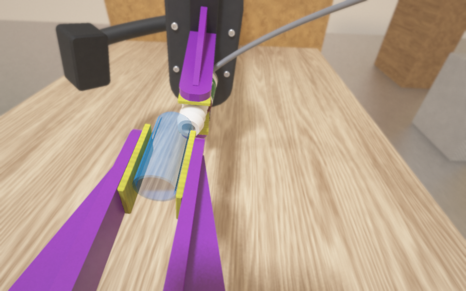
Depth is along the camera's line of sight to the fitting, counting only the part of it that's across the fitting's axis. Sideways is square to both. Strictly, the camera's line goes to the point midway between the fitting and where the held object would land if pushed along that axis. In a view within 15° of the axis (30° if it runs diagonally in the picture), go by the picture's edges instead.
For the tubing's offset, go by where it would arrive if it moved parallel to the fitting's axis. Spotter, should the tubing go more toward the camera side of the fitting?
No

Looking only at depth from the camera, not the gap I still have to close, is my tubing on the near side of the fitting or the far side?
It's on the near side.

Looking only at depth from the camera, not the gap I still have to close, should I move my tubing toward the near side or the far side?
Toward the far side.

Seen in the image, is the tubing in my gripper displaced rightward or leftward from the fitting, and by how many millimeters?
Leftward, 6.9 mm

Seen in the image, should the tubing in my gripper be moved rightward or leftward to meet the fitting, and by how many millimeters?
Rightward, 6.9 mm

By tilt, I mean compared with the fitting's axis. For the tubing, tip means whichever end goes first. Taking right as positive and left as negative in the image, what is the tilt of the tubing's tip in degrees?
-3°

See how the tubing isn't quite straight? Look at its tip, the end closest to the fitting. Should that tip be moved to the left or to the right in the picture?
Right

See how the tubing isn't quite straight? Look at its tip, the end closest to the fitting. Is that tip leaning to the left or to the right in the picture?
Left
